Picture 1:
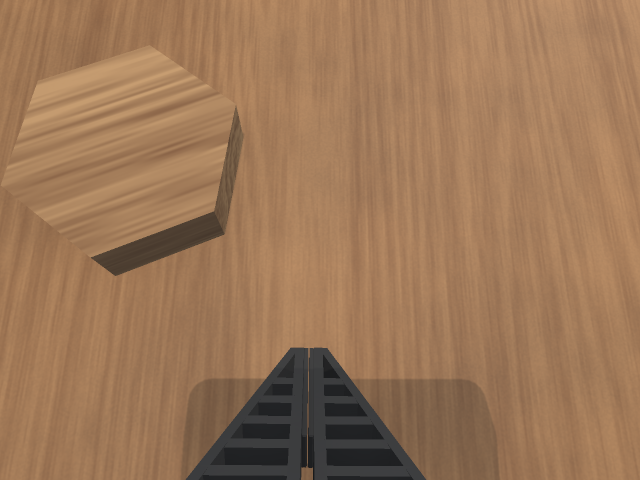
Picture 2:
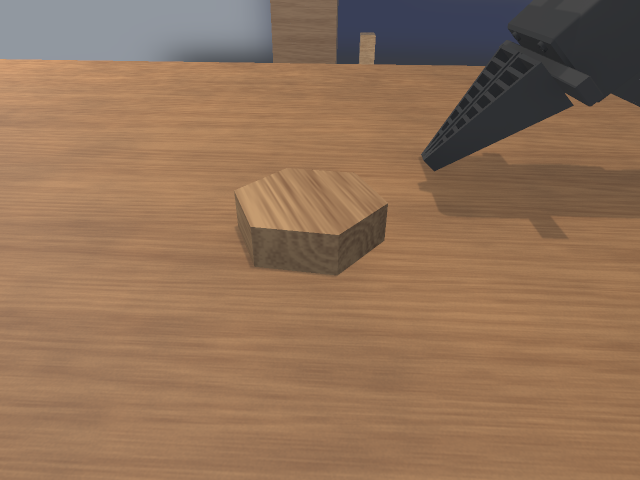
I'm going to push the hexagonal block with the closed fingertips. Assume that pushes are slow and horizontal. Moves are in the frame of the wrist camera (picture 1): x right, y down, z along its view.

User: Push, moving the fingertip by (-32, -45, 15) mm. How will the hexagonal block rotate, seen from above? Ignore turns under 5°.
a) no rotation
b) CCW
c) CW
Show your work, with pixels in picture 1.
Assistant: The push goes from (308, 362) to (195, 190).
In picture 1, it goes mostly up.
The center of mass is at (132, 159). Projected to the push's height, it's at (127, 150).
The push's line passes right of the center of mass.
Pushing up, right of the center of mass, turns it counterclockwise.
Answer: b
